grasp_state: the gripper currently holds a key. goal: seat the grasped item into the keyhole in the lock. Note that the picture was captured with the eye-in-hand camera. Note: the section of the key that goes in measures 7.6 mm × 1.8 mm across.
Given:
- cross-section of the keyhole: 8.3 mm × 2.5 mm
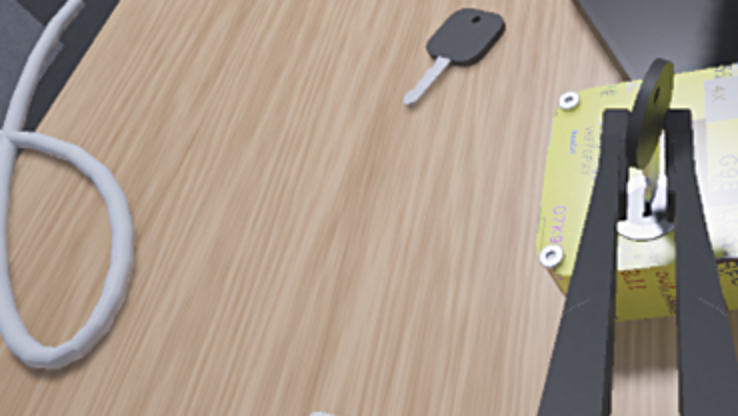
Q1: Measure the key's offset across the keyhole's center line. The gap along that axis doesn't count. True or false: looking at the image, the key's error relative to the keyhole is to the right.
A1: True

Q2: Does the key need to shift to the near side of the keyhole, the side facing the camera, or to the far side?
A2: far

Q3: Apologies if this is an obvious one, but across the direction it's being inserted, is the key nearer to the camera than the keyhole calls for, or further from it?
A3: nearer

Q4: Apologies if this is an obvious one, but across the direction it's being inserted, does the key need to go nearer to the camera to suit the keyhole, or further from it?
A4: further

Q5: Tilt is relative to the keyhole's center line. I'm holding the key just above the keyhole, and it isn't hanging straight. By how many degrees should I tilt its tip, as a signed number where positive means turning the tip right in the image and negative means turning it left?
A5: 12°

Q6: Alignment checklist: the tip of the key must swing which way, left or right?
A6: right

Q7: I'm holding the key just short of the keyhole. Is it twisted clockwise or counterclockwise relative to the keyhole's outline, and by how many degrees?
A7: Clockwise, 20 degrees.

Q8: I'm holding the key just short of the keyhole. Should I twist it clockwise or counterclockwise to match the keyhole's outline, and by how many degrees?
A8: Counterclockwise, 20 degrees.

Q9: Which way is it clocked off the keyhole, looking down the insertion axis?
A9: Clockwise

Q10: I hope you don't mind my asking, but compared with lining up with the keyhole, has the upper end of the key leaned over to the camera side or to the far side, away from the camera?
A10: Camera side

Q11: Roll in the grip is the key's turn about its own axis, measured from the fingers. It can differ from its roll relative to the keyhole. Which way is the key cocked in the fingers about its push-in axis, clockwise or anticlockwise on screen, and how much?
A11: clockwise, 20°
